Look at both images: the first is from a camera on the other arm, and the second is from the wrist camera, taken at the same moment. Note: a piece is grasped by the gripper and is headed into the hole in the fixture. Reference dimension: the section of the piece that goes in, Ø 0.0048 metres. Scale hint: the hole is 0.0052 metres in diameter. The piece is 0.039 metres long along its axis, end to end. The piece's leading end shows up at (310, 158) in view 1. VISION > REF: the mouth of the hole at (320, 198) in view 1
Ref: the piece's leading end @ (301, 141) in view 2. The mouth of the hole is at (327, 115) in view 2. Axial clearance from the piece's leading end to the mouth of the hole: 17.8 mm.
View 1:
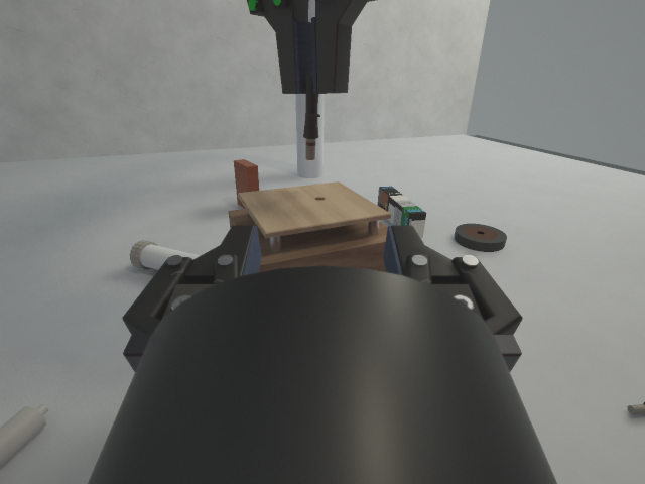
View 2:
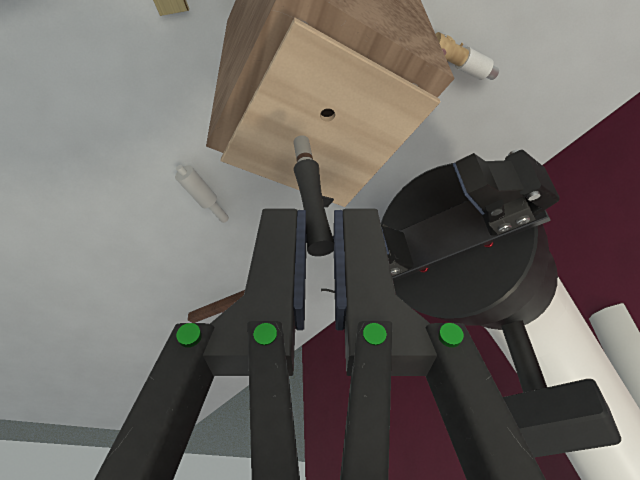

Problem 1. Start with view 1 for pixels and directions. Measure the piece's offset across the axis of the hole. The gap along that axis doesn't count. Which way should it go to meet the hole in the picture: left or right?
Right
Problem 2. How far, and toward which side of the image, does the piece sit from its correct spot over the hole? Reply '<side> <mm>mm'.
left 4.9mm
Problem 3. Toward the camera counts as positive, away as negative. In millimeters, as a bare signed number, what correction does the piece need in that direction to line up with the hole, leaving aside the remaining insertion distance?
8.7
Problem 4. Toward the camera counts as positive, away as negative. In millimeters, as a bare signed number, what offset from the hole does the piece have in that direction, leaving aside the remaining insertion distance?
-8.7
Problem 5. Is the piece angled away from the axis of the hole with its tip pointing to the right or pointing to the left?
Left
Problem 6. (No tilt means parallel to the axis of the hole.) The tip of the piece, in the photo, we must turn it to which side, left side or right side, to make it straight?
right
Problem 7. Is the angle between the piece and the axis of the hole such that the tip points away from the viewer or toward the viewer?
Away
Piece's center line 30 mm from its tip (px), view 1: (312, 95)
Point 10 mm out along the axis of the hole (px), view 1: (320, 179)
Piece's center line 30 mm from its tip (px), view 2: (316, 221)
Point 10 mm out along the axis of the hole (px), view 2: (329, 134)
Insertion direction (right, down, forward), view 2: [-0.05, -0.79, 0.61]
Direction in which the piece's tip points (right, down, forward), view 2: [-0.16, -0.83, 0.53]
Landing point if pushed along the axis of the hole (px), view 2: (299, 105)
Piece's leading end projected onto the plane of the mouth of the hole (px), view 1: (310, 193)
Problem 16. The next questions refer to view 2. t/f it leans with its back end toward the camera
false
